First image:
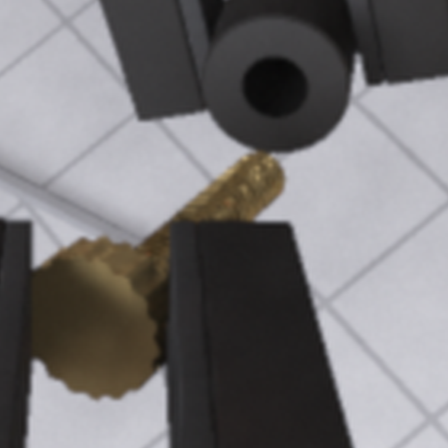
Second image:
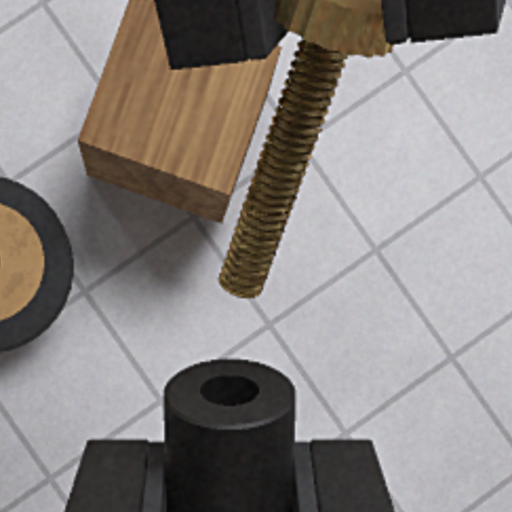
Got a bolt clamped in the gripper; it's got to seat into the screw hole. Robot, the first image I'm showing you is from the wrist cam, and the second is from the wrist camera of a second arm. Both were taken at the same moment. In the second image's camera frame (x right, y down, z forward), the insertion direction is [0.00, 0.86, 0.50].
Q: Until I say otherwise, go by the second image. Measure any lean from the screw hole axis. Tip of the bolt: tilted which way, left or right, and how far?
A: 16.5° to the left
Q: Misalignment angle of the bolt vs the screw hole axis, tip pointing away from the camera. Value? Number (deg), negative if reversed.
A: 5.9
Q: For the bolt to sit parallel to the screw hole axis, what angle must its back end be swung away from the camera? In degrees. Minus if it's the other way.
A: 5.9
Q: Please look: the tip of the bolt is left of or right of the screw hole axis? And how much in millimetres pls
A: 1.2 mm right
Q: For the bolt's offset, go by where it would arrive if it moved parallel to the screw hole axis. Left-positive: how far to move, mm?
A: 1.2 mm
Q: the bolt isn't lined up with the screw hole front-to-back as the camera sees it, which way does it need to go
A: forward, toward the camera
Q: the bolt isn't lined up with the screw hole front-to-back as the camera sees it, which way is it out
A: back, away from the camera
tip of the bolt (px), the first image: (261, 175)
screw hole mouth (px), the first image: (275, 86)
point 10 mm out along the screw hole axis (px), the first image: (265, 122)
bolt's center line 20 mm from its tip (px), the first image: (181, 246)
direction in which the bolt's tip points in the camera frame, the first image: [0.46, -0.35, 0.82]
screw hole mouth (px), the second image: (229, 390)
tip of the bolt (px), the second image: (239, 286)
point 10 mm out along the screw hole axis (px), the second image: (229, 320)
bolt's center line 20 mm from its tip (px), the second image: (289, 145)
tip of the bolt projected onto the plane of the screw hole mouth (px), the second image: (239, 369)
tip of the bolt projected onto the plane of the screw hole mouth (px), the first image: (273, 131)
